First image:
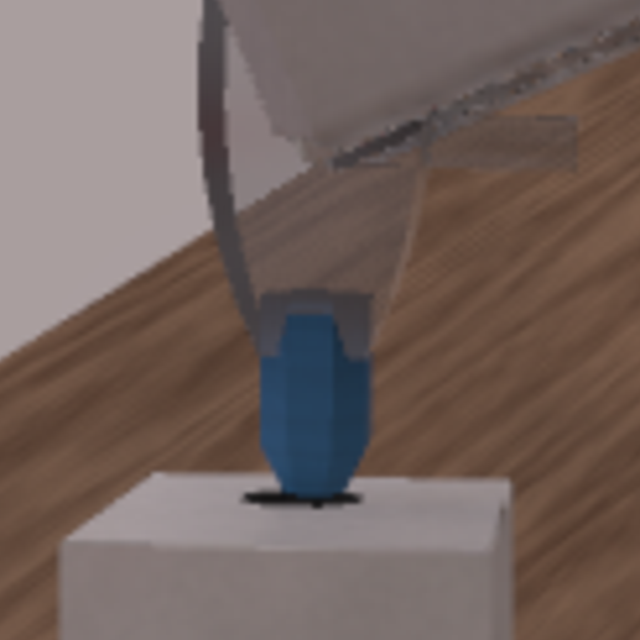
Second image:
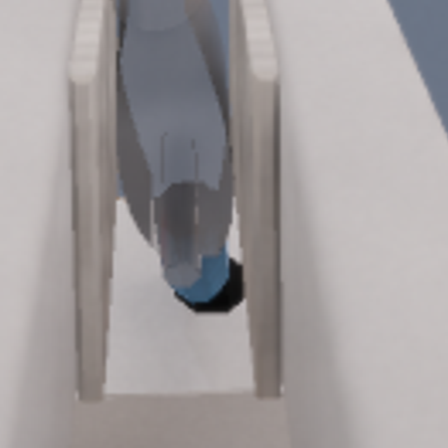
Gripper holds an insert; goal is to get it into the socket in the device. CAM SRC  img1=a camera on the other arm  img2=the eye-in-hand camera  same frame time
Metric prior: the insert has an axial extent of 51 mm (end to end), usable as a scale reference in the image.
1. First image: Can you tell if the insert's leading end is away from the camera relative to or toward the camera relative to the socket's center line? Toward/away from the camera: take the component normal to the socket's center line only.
Toward
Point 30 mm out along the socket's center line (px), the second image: (195, 31)
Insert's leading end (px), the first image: (314, 489)
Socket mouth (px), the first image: (302, 498)

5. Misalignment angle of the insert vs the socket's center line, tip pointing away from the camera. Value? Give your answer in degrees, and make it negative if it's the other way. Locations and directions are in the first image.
3

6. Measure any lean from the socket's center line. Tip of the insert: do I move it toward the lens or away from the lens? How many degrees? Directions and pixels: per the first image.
Toward the lens, 3°
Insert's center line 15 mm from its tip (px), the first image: (318, 205)
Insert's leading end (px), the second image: (199, 286)
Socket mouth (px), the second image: (211, 283)
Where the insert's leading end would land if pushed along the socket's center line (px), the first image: (314, 501)
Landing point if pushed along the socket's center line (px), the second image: (199, 291)
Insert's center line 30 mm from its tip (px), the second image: (163, 38)
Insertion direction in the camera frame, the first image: [0.00, 0.99, 0.13]

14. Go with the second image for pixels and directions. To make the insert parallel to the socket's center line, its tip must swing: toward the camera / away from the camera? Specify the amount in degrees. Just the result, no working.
Toward, 1°
